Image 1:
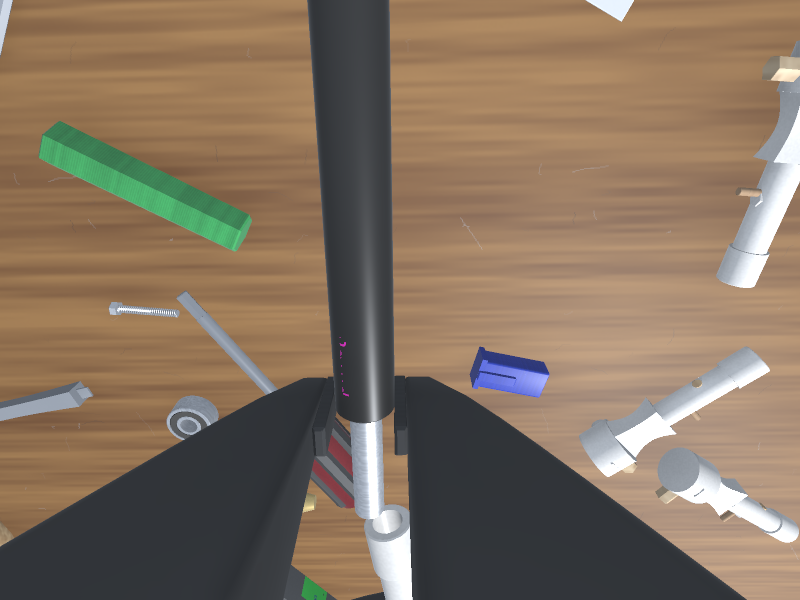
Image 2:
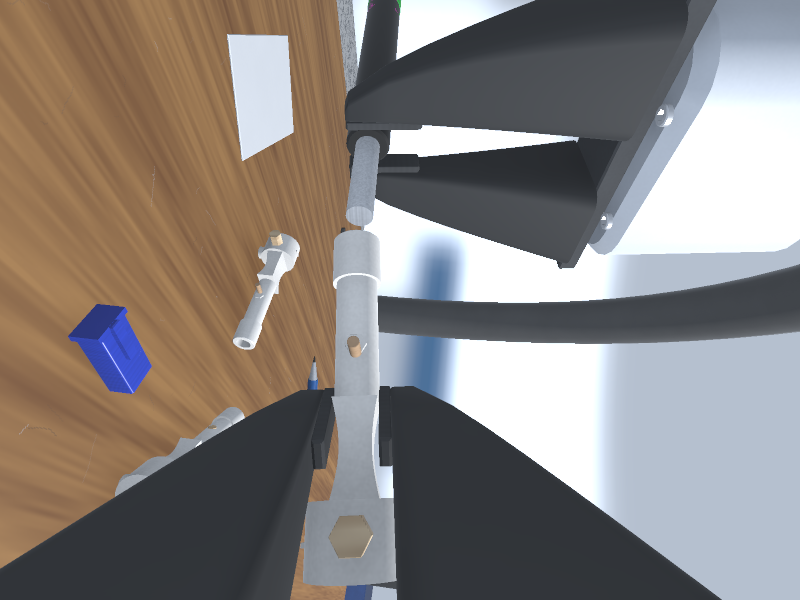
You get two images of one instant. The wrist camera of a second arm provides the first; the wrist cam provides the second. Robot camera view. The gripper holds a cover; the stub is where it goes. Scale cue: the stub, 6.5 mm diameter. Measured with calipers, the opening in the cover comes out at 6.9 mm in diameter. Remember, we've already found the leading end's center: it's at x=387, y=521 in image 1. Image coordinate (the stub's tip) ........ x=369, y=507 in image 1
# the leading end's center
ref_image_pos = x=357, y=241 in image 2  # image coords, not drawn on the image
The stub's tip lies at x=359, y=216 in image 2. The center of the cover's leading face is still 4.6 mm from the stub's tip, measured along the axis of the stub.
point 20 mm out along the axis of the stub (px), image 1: x=372, y=571
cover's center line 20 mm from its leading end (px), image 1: x=403, y=588
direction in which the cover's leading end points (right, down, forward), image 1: [-0.18, -0.94, -0.29]
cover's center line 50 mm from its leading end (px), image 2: x=357, y=464
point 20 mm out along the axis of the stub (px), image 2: x=351, y=284
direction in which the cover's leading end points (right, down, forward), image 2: [-0.04, -0.91, 0.42]
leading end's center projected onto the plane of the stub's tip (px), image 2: x=358, y=227
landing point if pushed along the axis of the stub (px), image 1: x=387, y=505
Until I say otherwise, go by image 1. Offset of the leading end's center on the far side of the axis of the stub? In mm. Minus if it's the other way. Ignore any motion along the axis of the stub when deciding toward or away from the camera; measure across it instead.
+0.1
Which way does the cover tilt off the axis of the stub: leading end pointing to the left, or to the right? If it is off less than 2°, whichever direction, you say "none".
left
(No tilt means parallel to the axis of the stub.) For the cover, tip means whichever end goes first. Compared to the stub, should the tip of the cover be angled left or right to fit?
Right.
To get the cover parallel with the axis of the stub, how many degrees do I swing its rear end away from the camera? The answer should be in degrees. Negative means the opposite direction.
+5
